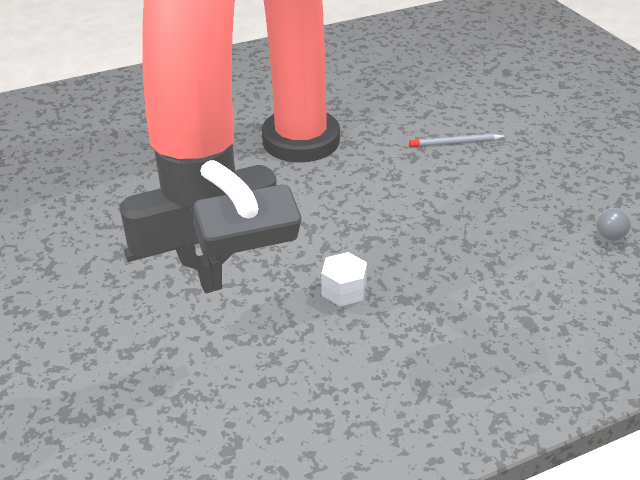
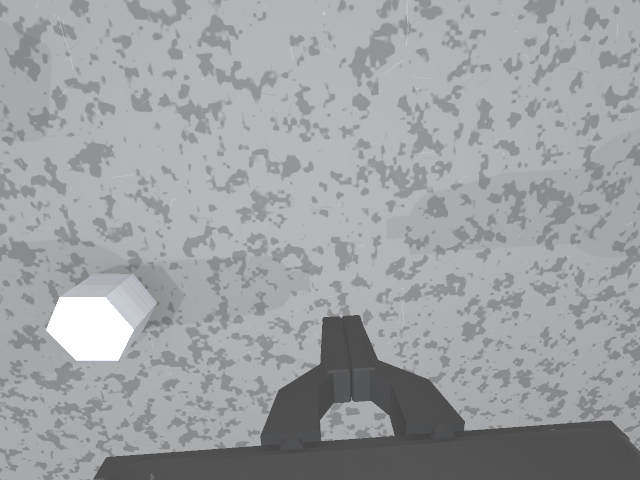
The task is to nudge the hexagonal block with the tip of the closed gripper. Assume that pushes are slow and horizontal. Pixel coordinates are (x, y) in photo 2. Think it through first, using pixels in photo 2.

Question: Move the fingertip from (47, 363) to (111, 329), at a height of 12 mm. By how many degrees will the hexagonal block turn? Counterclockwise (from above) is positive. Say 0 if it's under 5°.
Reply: Center of mass: (105, 315)
Looking along the push, its line passes 9 mm right of the center of mass.
Pushing on the right turns it counterclockwise.
Answer: 37
